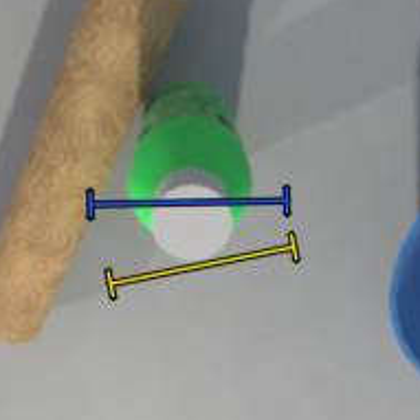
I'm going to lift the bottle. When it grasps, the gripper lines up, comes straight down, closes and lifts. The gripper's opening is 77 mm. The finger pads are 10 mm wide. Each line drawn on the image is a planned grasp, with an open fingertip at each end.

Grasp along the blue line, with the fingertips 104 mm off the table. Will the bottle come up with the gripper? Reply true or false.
true
